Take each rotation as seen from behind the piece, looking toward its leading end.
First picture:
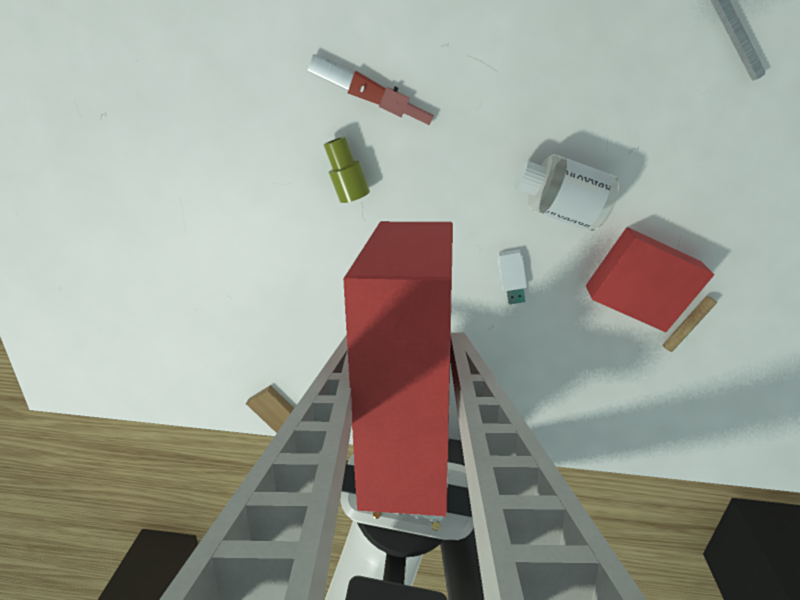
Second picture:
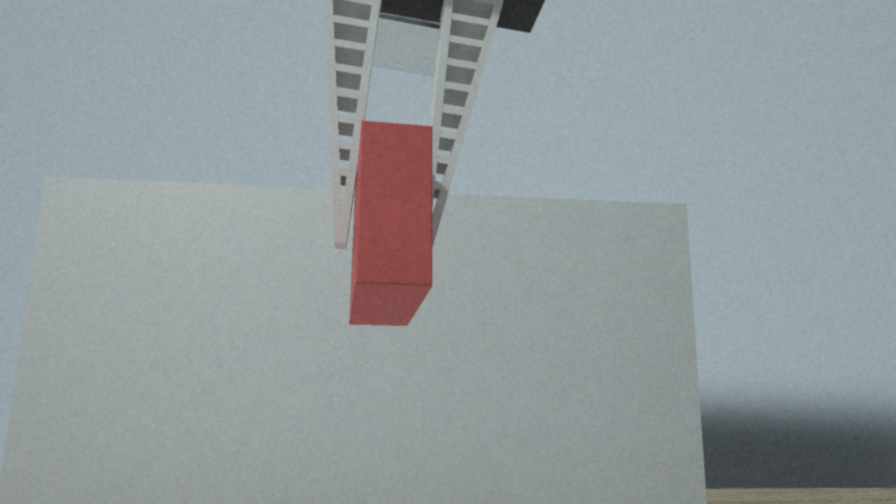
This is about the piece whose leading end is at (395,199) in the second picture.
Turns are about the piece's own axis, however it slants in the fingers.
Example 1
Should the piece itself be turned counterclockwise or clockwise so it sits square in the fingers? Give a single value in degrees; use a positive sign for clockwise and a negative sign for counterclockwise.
-5
